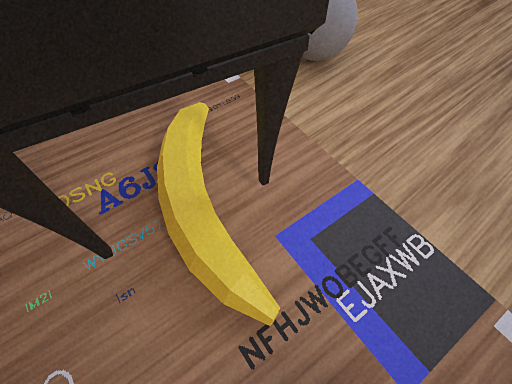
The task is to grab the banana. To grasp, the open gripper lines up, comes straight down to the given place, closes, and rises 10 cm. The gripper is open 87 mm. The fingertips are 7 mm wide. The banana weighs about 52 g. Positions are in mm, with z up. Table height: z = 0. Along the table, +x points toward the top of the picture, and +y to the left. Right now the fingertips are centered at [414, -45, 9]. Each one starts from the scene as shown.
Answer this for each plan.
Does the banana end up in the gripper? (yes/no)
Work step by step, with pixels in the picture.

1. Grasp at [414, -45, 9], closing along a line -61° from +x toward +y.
Open fingertips: [112, 251] and [260, 183]
Their height above the table: 9 mm
Way in: clear.
The fingers overlap it by 14 mm from their tips.
Width at the pads: 26 mm
Once gripped, the pads press on it about 5° from head-on.
Weight: about 52 g
Center of mass: [193, 190], 15 mm horizontally from the middle of where it's gripped
The pads can hold that.
Answer: yes

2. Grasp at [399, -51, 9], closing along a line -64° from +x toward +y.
Open fingertips: [115, 275] and [273, 207]
Their height above the table: 9 mm
Way in: clear.
The fingers overlap it by 14 mm from their tips.
Width at the pads: 25 mm
Once gripped, the pads press on it about 5° from head-on.
Weight: about 52 g
Center of mass: [193, 190], 30 mm horizontally from the middle of where it's gripped
The pads can hold that.
Answer: yes
